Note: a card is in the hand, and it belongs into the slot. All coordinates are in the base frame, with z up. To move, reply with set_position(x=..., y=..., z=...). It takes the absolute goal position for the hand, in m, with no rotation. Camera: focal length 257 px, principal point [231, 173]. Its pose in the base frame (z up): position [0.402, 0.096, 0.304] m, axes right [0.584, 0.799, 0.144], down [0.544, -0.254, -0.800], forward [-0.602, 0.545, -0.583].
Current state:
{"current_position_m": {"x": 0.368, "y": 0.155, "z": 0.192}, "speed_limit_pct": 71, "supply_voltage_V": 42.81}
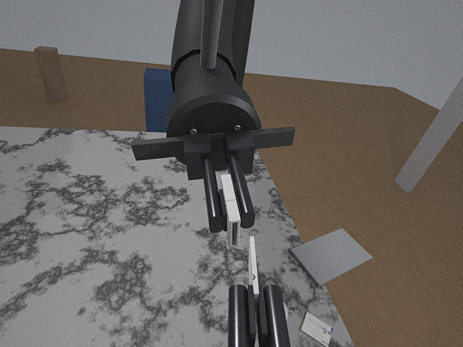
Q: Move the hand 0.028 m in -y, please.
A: set_position(x=0.368, y=0.127, z=0.192)

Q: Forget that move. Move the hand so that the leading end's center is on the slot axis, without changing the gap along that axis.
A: set_position(x=0.365, y=0.148, z=0.192)
